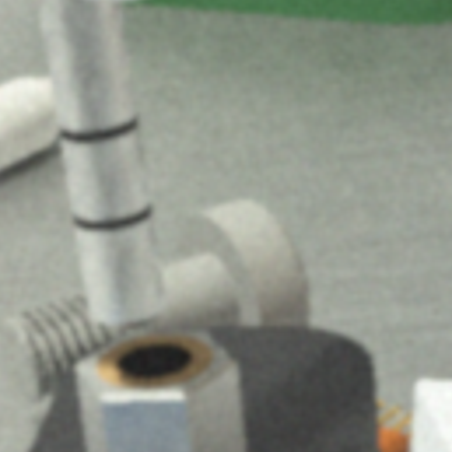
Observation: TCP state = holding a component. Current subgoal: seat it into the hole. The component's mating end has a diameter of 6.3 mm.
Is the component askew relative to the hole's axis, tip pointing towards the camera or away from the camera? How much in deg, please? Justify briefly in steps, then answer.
Tip at [129, 318]
20 mm back along its center line: [93, 88]
If it were straight, that would be at [100, 90]
The difference has a component of 3.7 px away from the camera
At about 4.09 px/mm, that's 3.7 / 4.09 = 0.9 mm
Its back end leans asin(0.9 / 20) = 3° that way, so its tip points towards the camera
Answer: 3 degrees towards

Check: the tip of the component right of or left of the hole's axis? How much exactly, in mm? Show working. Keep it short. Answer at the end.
Tip at [129, 318], hole at [154, 361]
Gap along the axis ≈ 5.1 mm
Pushed straight in, it lands at [136, 373]
Its miss has a component of 20.0 px left
Scale that way ≈ 11.93 px/mm
Offset = 20.0 / 11.93 = 1.7 mm
Answer: 1.7 mm left

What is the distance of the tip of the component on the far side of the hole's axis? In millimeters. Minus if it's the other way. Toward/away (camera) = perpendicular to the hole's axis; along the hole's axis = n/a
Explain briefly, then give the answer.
Tip at [129, 318], hole at [154, 361]
Gap along the axis ≈ 5.1 mm
Pushed straight in, it lands at [136, 373]
Its miss has a component of 9.3 px towards the camera
Scale that way ≈ 5.46 px/mm
Offset = 9.3 / 5.46 = 1.7 mm
Answer: -1.7
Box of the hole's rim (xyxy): [116, 343, 193, 379]
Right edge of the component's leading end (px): [155, 314]
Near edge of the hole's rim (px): [157, 379]
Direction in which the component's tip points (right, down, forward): [0.14, 0.94, 0.32]
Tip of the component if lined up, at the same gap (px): [148, 307]
